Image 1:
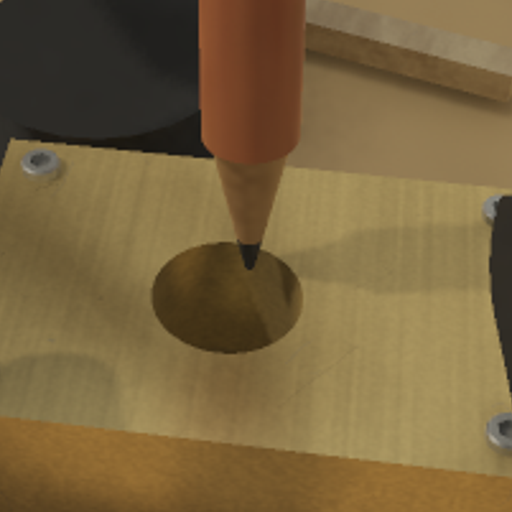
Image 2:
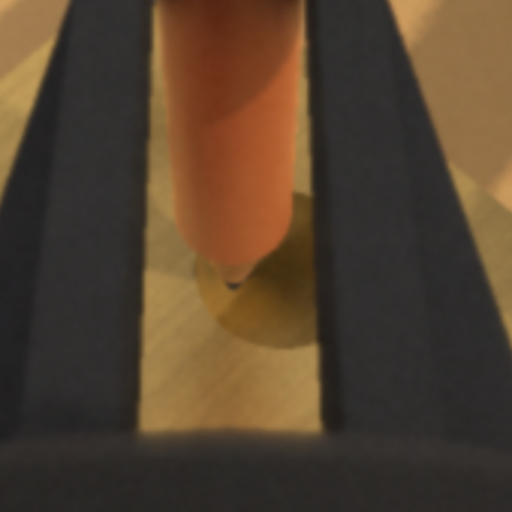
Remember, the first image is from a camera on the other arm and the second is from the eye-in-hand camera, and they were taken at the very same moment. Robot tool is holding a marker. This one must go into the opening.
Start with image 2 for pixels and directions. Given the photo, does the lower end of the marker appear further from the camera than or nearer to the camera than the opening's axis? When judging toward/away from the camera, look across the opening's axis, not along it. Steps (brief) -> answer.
Image 2: bottom at (233, 285), opening at (282, 267)
Image 1: bottom at (249, 266), opening at (227, 295)
Let g be the gap along the axis, d the offset away from image 2's camera, and s the offset to the right in image 2
s ≈ -5.2 mm
In image 2 it looks -2.3 mm out along the axis: 0.44 g + 0.9 d + 0.02 s = -2.3
In image 1 it looks 3.8 mm out along the axis: 0.68 g - 0.58 d - 0.44 s = 3.8
Solving: g = 0.1 mm, d = -2.5 mm
=> Nearer

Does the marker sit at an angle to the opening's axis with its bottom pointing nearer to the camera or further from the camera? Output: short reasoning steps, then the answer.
Bottom at (233, 285)
50 mm back along its center line: (230, 74)
If it were straight, that would be at (237, 33)
The difference has a component of 39.6 px nearer to the camera
At about 9.81 px/mm, that's 39.6 / 9.81 = 4.0 mm
Its back end leans asin(4.0 / 50) = 5° that way, so its bottom points further from the camera
=> Further

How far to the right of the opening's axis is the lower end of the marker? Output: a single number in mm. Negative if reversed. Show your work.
Bottom at (233, 285), opening at (282, 267)
Gap along the axis ≈ 0.2 mm
Pushed straight in, it lands at (233, 286)
Its miss has a component of 47.9 px to the left
Scale that way ≈ 9.23 px/mm
Offset = 47.9 / 9.23 = 5.2 mm
=> -5.2
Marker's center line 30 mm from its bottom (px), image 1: (251, 68)
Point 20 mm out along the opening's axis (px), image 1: (233, 177)
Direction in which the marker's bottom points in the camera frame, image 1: [0.03, 0.73, 0.68]
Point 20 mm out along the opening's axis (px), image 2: (287, 179)
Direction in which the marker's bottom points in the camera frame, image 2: [0.03, 0.49, 0.87]
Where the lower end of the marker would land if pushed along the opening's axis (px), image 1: (249, 267)

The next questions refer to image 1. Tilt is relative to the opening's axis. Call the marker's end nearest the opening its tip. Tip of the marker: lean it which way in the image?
Left

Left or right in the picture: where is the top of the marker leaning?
Left

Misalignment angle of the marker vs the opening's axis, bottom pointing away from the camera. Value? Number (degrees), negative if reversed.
-4
